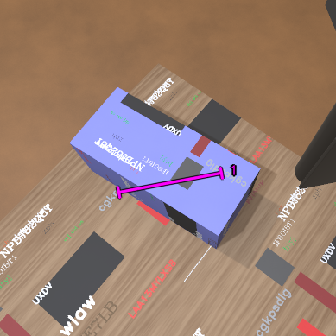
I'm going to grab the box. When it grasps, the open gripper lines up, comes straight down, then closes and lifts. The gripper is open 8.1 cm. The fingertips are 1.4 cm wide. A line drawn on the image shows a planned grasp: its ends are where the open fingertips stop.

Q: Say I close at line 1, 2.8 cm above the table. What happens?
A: A finger hits the box on the way in.
